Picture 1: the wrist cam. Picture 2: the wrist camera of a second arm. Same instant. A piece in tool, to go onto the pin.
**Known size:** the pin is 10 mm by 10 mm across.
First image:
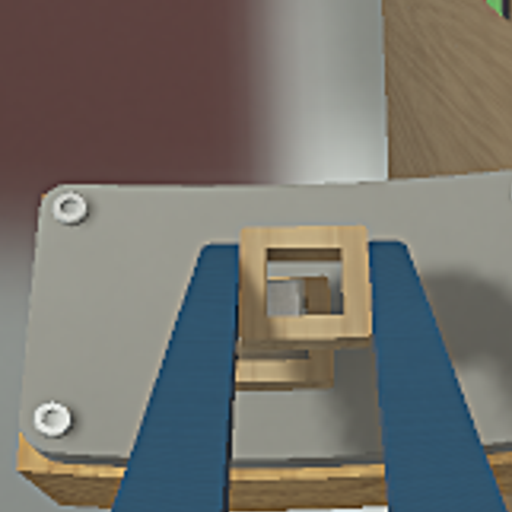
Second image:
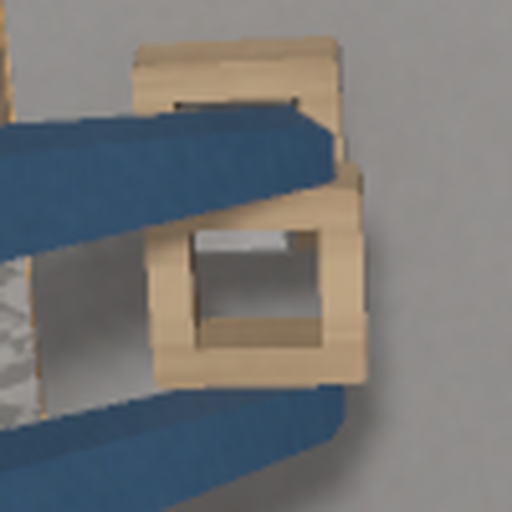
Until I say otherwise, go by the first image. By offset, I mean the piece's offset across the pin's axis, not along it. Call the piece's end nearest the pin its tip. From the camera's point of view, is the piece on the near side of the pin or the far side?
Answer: The far side.
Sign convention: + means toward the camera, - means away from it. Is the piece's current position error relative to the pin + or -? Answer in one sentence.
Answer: The error is -.
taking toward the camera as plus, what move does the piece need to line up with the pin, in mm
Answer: +1.7 mm
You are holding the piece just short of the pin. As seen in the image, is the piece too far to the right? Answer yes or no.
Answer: Yes
